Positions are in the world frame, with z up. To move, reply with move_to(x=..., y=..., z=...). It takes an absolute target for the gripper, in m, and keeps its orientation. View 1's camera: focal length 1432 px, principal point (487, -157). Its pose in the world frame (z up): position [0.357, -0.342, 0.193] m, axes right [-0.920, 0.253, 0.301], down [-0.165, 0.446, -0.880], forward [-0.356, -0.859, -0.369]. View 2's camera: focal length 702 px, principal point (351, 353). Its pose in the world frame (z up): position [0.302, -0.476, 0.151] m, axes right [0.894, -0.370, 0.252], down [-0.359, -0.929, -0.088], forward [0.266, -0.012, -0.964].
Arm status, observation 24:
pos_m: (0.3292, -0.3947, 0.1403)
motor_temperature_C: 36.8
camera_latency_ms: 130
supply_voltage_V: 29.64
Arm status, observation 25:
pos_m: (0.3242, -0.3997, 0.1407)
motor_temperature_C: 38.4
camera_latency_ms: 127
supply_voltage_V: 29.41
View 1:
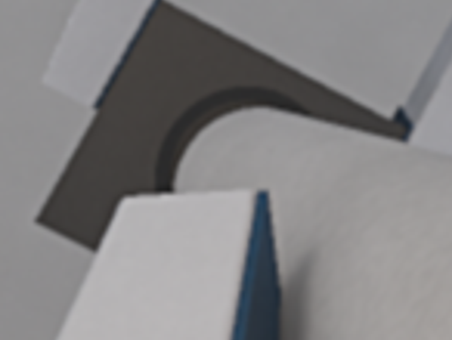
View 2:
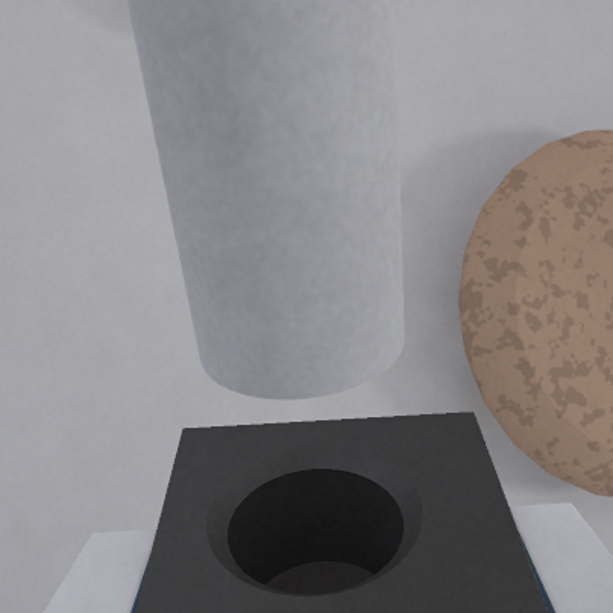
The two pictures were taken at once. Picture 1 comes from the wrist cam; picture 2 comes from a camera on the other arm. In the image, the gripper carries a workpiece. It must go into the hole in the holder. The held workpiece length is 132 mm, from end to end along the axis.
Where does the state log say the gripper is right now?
(0.3242, -0.3997, 0.1407)
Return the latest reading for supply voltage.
29.41 V
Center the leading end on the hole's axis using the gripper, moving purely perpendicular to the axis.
move_to(x=0.3242, y=-0.3997, z=0.1407)
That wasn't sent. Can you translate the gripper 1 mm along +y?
move_to(x=0.3242, y=-0.3987, z=0.1407)
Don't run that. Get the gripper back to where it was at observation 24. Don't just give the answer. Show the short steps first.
Now at (0.3242, -0.3997, 0.1407)
Move by (0.0050, 0.0050, -0.0004)
x: 0.3242 + 0.0050 = 0.3292
y: -0.3997 + 0.0050 = -0.3947
z: 0.1407 - 0.0004 = 0.1403
Answer: move_to(x=0.3292, y=-0.3947, z=0.1403)
